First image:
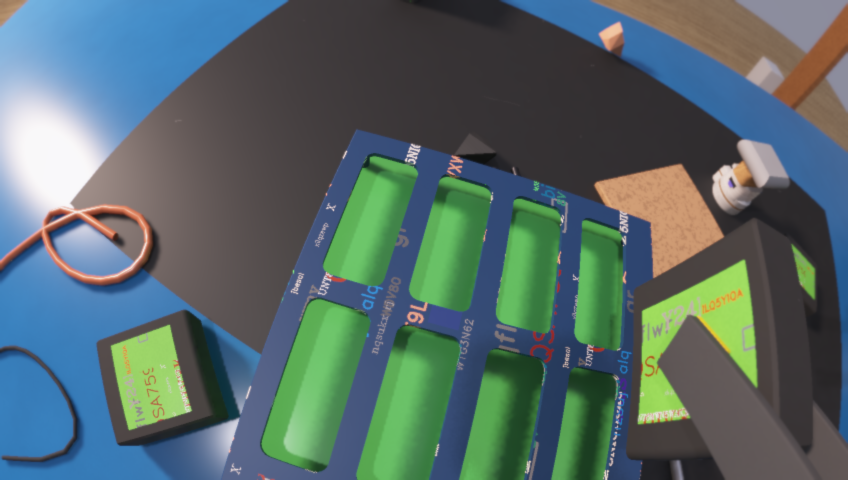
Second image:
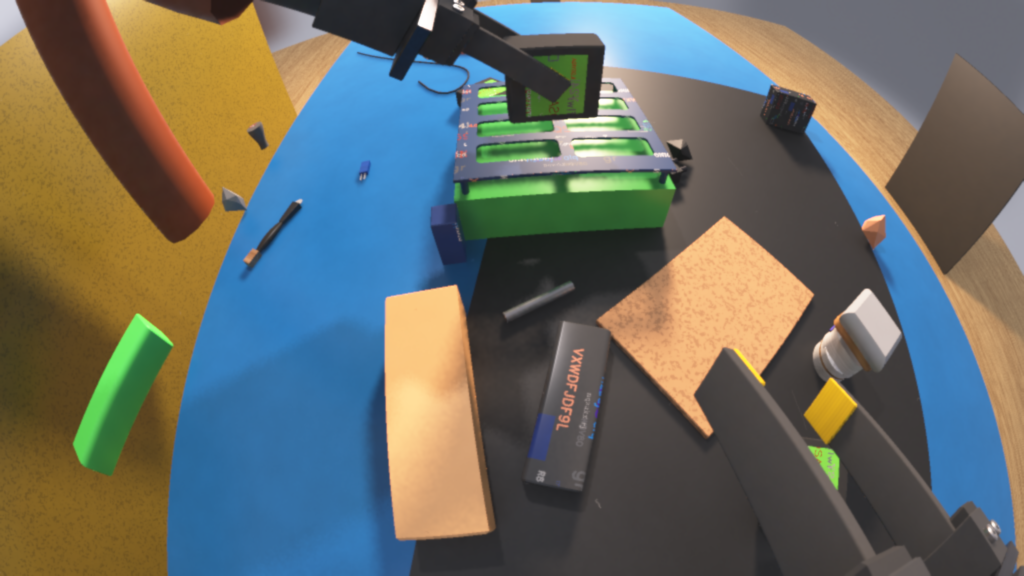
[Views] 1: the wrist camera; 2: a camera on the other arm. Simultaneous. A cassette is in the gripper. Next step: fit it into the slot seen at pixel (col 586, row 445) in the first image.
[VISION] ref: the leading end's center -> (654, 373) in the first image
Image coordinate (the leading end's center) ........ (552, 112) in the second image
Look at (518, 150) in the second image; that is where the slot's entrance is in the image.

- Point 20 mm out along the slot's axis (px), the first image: (619, 444)
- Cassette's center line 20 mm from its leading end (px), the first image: (704, 359)
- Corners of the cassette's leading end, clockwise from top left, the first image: (633, 289), (672, 301), (668, 457), (625, 456)
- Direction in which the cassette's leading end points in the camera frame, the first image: [-0.22, 0.42, 0.88]
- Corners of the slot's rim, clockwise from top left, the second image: (476, 144), (557, 138), (562, 157), (475, 163)
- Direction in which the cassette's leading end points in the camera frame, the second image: [0.05, 0.49, 0.87]
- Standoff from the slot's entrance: 29.1 mm
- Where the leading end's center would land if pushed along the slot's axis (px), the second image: (551, 151)
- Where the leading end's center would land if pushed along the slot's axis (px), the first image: (603, 387)
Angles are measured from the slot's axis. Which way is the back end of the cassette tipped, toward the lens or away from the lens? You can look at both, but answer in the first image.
Away from the lens
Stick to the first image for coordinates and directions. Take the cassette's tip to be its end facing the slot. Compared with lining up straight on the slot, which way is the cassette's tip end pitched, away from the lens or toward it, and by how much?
Toward the lens, 5°
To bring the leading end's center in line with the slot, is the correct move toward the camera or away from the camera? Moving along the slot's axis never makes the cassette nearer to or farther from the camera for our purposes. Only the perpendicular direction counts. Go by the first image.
Toward
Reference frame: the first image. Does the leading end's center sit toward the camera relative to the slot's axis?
No
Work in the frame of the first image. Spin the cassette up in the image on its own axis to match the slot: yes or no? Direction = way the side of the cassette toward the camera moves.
Yes
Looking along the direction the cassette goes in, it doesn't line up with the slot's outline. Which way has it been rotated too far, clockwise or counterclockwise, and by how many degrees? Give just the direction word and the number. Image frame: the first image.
counterclockwise 2
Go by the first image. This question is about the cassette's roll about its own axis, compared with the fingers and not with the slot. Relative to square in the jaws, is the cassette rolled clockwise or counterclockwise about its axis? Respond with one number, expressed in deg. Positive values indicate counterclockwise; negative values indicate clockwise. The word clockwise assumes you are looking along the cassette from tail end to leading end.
0
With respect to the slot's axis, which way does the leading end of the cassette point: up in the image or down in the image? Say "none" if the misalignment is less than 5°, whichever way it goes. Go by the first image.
none
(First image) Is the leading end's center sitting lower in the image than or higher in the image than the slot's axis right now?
Higher
